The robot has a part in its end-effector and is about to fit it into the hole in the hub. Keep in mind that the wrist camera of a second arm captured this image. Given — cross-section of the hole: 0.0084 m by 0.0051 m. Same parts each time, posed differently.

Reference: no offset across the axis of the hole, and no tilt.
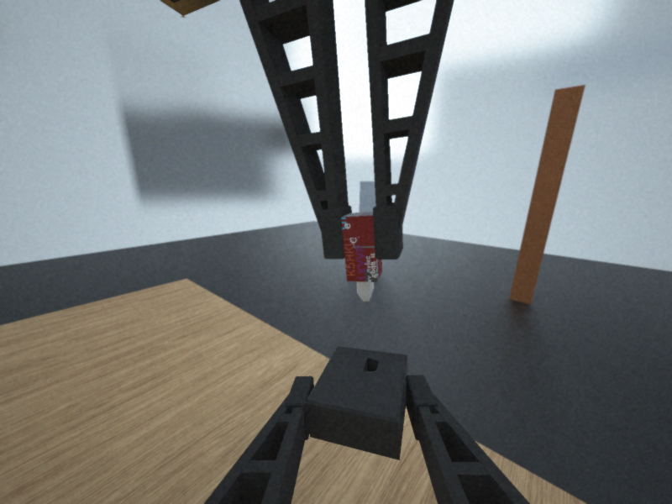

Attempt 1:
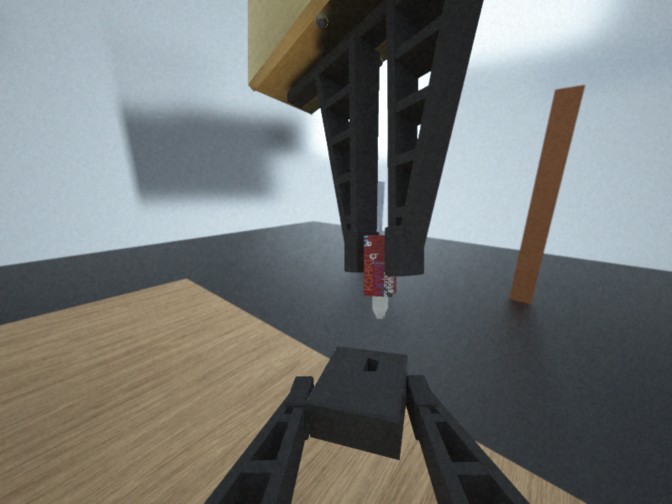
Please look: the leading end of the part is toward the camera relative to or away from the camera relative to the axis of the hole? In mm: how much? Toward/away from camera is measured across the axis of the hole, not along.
2.2 mm away
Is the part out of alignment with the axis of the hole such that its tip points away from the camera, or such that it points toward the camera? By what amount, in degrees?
15 degrees toward
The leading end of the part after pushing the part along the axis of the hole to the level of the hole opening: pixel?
(382, 361)

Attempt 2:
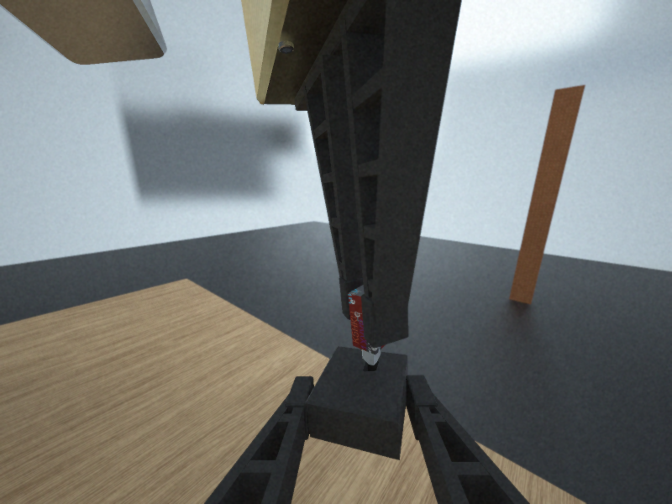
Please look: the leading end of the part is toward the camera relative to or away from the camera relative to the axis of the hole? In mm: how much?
1.3 mm away
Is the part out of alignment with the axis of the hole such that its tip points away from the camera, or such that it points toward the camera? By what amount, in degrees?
0 degrees
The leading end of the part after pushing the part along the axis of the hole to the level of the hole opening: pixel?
(373, 362)

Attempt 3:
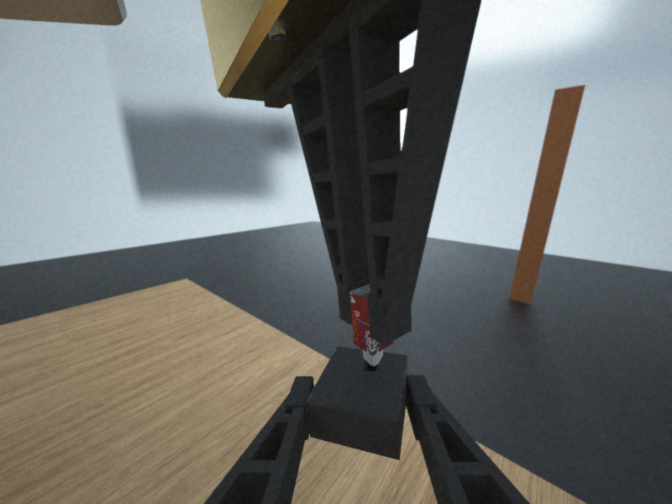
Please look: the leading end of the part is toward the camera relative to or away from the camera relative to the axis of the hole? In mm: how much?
0.3 mm away
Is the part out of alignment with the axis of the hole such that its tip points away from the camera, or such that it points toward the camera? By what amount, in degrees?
0 degrees
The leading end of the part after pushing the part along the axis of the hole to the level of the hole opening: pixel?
(374, 364)

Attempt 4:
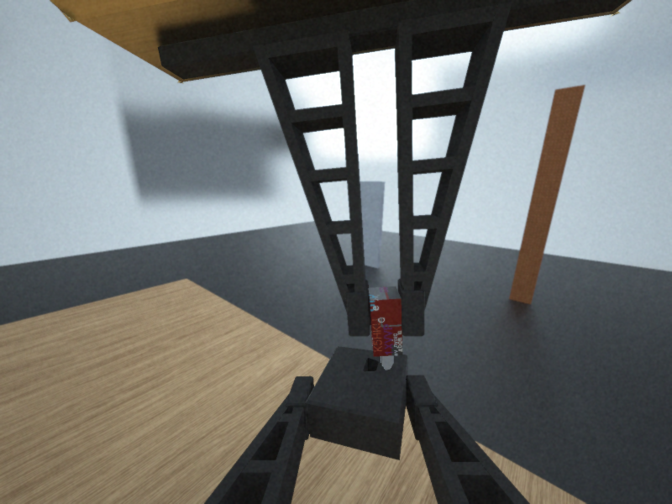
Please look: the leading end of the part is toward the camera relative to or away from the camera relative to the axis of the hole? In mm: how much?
1.3 mm toward
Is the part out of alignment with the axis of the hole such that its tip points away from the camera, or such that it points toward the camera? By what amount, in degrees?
0 degrees
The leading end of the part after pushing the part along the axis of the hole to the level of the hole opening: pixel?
(387, 367)

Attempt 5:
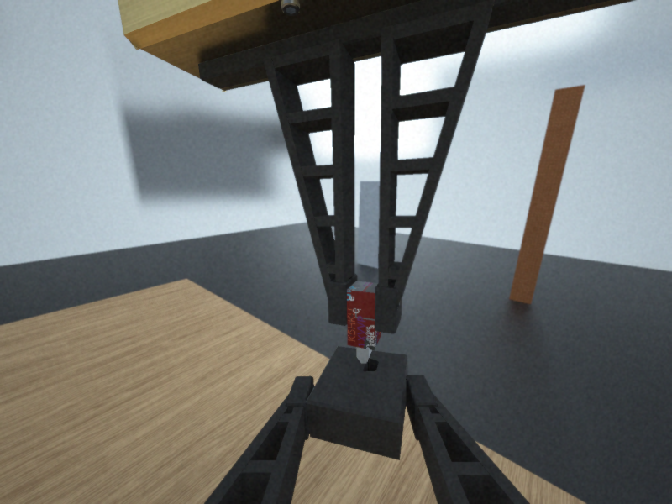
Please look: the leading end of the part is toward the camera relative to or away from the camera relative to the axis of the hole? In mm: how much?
0.7 mm away
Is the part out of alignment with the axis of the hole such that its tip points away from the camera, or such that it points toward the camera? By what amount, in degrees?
3 degrees toward
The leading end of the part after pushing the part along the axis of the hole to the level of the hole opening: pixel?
(364, 364)

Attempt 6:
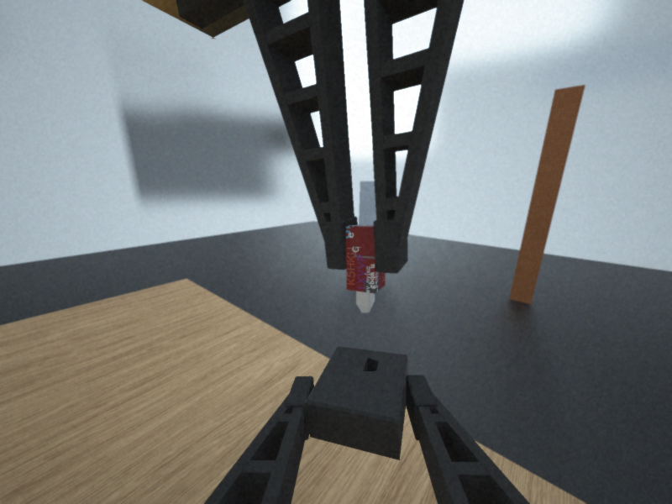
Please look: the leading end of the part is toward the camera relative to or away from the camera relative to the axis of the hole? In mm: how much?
1.8 mm toward
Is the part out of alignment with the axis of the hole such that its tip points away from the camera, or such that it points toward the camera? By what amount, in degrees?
6 degrees toward
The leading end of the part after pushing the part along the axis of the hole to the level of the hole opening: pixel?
(370, 368)

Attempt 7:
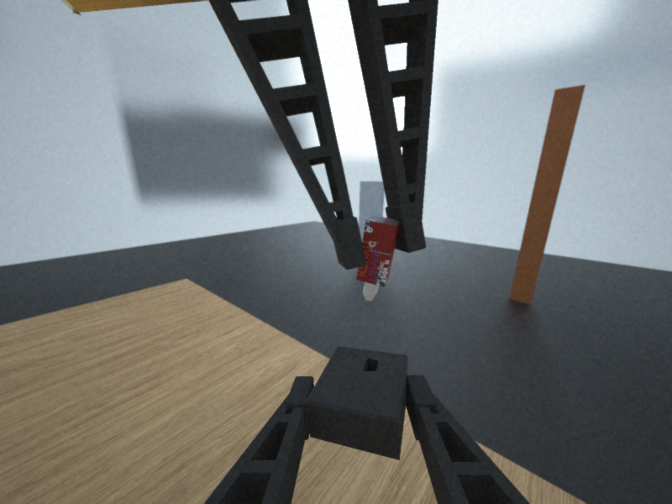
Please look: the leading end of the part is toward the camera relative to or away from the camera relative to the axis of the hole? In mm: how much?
5.3 mm away
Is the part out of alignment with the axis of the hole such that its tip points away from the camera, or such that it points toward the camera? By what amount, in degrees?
4 degrees away
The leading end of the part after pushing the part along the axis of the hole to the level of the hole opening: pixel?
(373, 356)
